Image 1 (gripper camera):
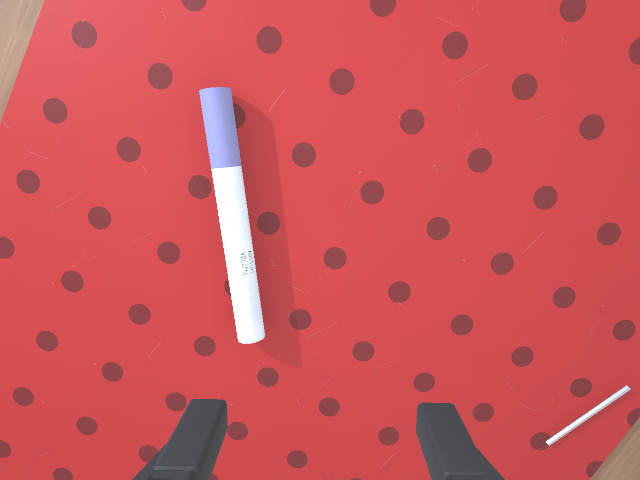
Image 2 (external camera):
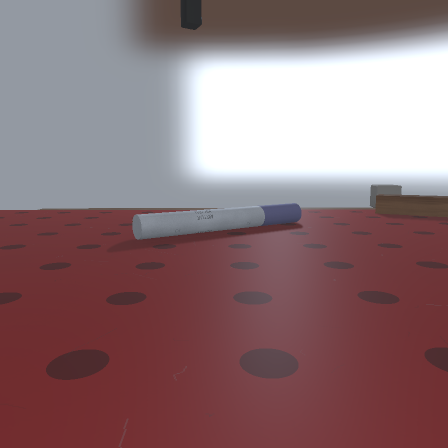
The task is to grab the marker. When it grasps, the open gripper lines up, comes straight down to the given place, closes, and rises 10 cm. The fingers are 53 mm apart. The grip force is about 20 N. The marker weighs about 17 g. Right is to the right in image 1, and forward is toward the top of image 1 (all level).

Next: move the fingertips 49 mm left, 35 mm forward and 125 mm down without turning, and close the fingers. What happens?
It's held firmly, and lifts cleanly.
